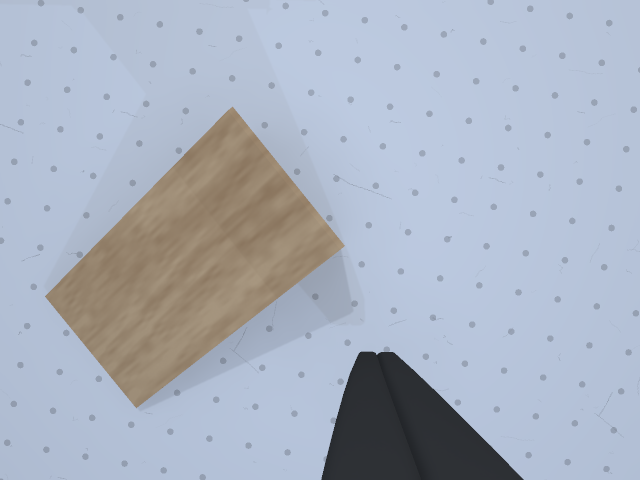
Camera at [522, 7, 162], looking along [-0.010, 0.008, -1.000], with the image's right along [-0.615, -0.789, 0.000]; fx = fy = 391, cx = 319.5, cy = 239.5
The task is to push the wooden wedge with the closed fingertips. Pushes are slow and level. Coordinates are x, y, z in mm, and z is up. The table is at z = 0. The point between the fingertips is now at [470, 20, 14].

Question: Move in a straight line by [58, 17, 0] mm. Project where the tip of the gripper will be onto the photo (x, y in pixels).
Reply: [246, 272]

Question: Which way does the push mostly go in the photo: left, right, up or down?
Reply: left

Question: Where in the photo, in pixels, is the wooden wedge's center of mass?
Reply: [215, 247]

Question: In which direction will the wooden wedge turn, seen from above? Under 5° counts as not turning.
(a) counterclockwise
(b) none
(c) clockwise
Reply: b

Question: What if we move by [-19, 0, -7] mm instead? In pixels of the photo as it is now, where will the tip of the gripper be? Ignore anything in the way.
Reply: [403, 396]
